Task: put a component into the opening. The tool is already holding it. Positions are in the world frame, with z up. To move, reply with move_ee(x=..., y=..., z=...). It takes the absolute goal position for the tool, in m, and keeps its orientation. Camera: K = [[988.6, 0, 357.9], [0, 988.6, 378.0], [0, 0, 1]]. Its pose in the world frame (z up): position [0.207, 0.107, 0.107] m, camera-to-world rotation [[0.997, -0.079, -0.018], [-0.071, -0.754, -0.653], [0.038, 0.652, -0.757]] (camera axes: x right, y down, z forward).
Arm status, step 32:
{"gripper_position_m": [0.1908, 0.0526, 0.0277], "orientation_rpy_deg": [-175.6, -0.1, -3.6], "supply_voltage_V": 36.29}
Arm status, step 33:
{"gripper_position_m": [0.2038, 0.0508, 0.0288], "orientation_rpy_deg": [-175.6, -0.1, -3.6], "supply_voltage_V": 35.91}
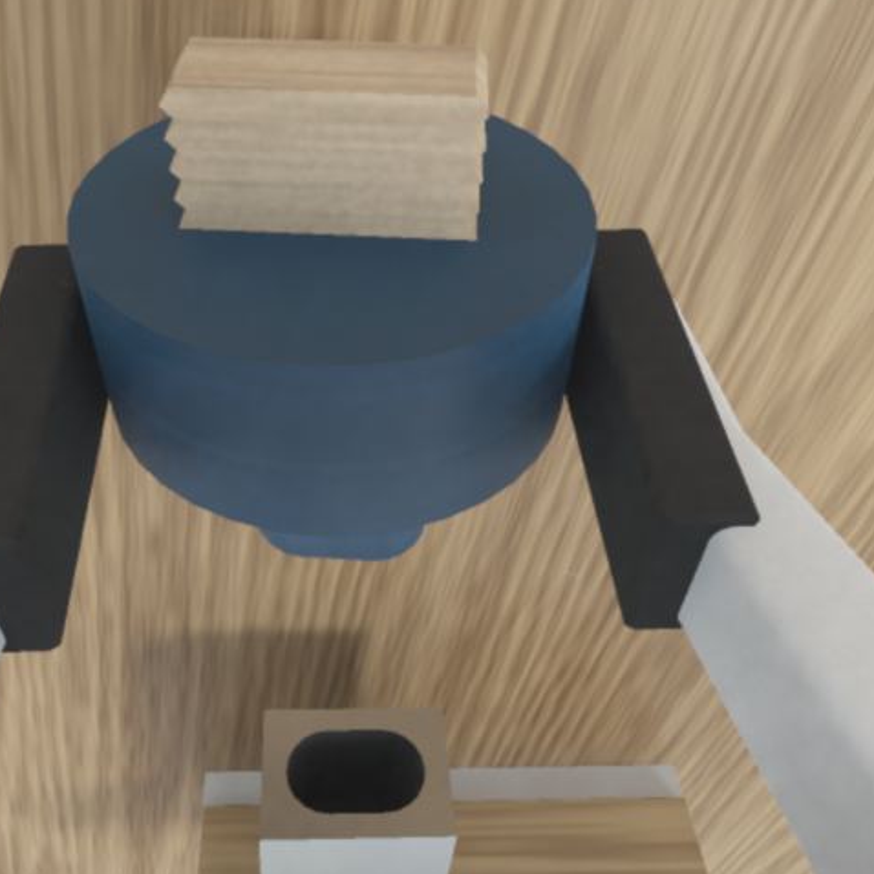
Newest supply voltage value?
35.91 V

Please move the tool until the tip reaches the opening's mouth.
move_ee(x=0.2011, y=-0.0111, z=0.0267)

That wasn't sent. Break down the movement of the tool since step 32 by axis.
[0.0130, -0.0018, 0.0011]
